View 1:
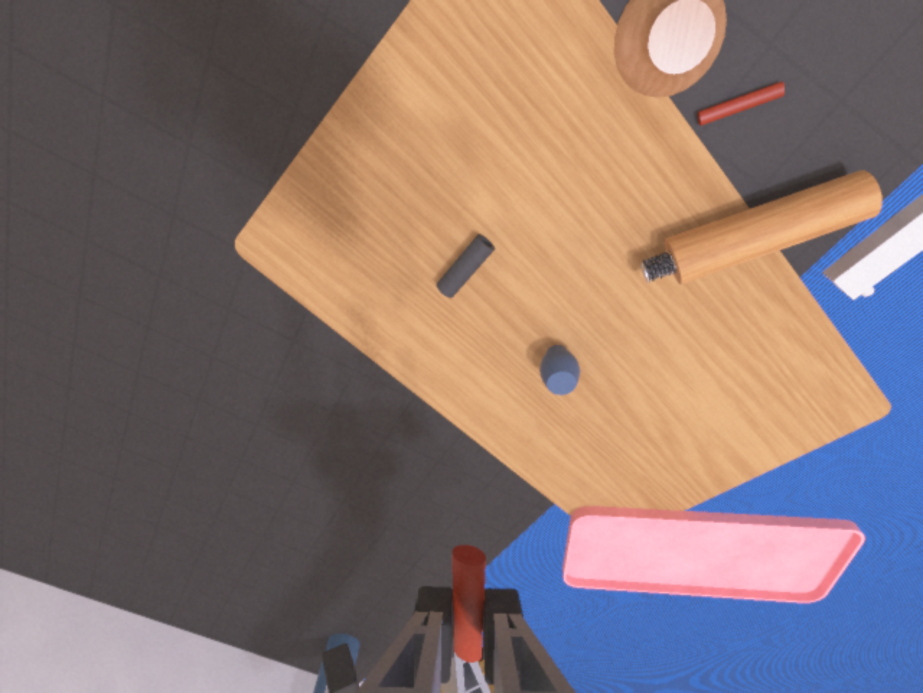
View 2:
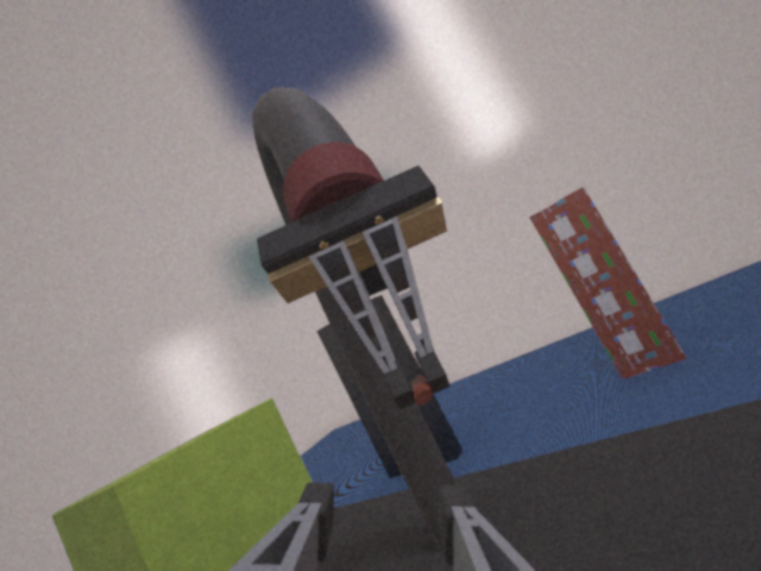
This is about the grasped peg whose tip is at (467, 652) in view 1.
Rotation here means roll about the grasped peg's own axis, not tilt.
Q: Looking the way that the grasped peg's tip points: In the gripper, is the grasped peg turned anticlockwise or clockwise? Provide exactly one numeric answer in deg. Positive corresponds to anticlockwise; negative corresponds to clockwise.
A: -17
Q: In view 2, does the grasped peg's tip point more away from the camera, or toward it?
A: Toward
